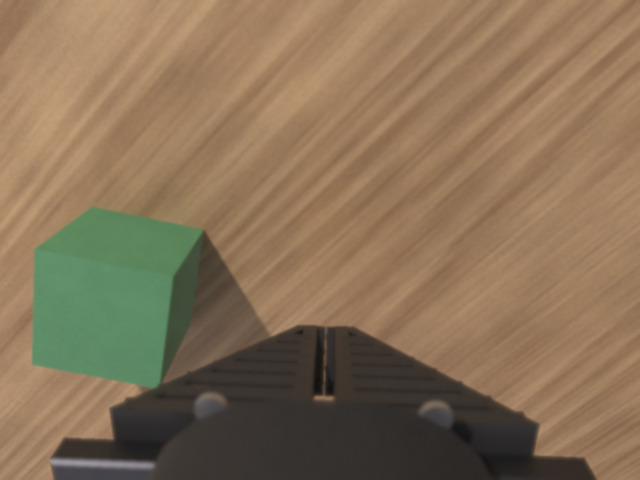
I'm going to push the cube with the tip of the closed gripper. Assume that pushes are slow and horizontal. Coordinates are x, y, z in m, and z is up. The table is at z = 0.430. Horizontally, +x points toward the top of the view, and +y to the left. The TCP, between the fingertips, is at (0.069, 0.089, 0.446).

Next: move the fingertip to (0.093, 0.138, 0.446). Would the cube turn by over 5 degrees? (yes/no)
yes
